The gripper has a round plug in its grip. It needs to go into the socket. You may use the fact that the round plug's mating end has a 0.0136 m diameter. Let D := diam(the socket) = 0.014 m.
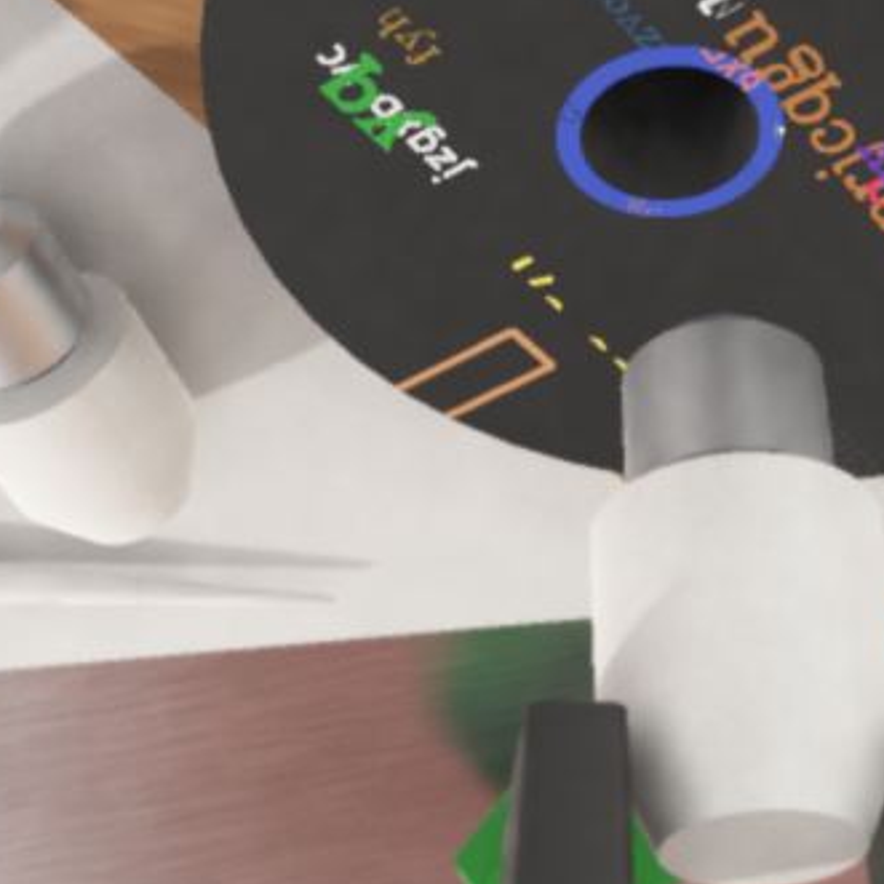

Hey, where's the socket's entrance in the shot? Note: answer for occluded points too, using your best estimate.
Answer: (670, 135)
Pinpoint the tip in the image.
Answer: (719, 357)
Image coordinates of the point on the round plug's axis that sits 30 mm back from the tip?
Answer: (756, 769)
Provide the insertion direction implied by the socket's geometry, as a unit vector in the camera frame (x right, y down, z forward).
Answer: [-0.04, -0.76, 0.65]
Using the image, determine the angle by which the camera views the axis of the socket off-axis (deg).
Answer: 42.3°
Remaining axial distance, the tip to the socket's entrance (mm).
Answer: 23.3 mm
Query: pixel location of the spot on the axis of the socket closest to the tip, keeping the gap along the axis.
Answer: (691, 364)
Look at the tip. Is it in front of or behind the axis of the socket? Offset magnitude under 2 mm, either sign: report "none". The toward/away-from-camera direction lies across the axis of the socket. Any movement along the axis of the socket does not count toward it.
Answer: none
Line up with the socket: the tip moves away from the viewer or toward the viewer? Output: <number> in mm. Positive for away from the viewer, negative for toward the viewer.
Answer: 0.5
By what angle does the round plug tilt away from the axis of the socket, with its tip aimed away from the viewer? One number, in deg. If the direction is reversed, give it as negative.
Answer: -4.0
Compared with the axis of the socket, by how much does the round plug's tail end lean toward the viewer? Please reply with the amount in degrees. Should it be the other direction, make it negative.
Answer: -4.0
